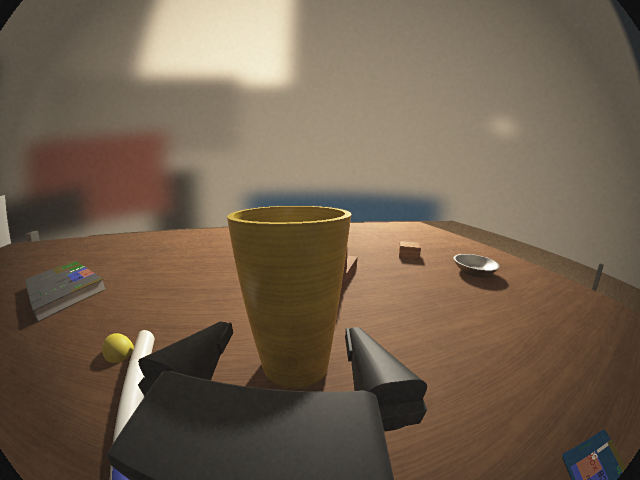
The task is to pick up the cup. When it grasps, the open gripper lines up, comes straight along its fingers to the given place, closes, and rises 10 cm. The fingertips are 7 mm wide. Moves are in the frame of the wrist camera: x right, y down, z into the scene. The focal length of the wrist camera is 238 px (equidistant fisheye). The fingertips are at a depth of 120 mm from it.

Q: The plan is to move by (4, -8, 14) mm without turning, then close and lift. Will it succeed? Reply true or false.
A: false
